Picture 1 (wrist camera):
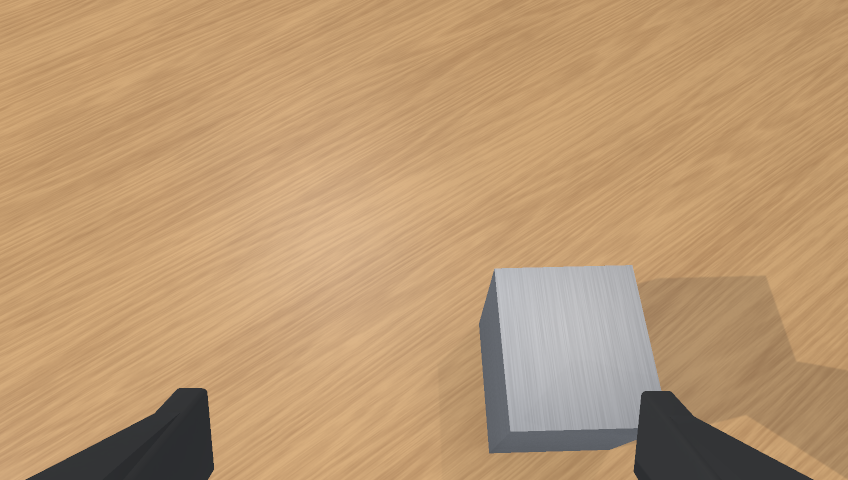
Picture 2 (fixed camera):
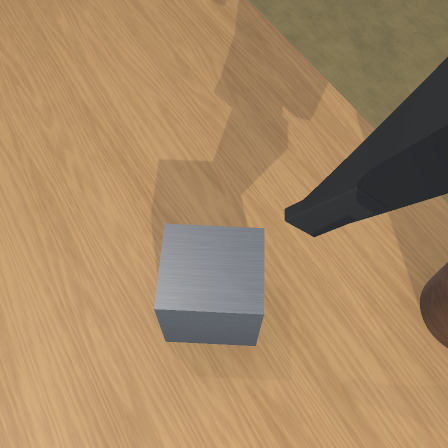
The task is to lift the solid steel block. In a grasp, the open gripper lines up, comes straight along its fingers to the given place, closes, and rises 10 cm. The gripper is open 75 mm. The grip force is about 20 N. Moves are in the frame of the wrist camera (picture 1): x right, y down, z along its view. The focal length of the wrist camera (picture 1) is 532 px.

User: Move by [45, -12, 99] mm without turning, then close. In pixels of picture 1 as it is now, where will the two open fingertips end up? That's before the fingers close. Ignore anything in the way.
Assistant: [444, 300] and [652, 301]

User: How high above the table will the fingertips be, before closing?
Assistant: 24 mm

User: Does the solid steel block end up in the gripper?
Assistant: Yes.

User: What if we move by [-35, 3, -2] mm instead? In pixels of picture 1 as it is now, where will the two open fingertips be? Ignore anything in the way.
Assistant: [4, 449] and [438, 451]

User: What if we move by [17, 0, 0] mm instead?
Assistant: [306, 429] and [731, 432]
